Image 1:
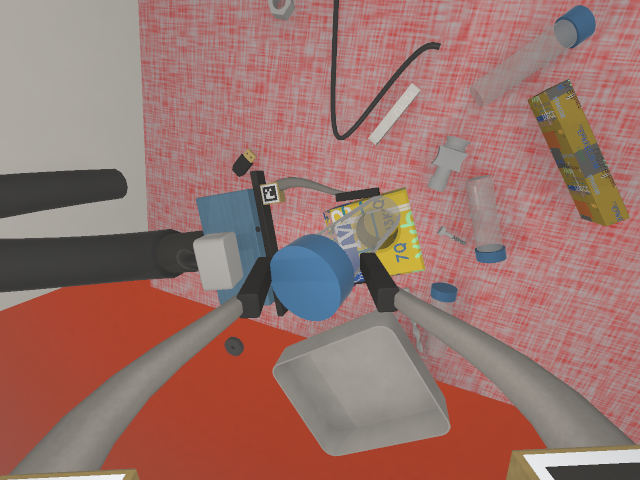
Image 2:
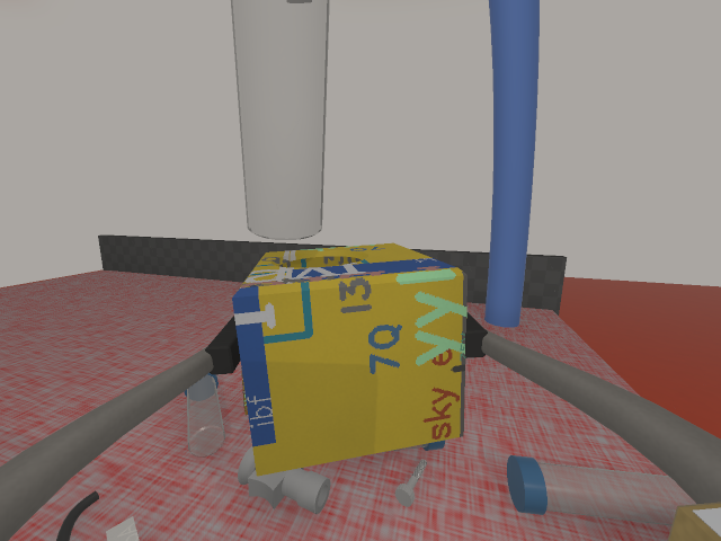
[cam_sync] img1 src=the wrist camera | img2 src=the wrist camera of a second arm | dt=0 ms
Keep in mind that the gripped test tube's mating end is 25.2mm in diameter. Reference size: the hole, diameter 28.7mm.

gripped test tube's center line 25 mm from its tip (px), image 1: (367, 226)
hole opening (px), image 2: (320, 257)
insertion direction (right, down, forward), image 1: [0.30, -0.21, 0.93]
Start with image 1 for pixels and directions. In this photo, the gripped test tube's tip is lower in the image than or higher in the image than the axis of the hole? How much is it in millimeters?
12.4 mm higher
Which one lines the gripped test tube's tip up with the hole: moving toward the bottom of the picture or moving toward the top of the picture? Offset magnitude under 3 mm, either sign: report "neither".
down
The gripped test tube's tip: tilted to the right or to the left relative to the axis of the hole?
right
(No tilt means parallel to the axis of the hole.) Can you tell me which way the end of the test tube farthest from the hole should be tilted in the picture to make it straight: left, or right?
Right
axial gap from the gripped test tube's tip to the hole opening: 10.0 mm
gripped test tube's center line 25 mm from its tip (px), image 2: (284, 152)
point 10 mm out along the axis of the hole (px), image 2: (318, 228)
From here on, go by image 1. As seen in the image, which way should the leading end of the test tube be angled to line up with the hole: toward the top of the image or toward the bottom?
bottom
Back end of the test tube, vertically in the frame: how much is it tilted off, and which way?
9°, down
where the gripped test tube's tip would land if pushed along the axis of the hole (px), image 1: (382, 212)
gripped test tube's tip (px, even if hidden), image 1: (380, 214)
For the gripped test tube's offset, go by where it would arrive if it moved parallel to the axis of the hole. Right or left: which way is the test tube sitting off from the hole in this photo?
right
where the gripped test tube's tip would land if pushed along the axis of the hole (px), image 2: (288, 257)
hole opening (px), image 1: (376, 230)
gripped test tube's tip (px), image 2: (285, 229)
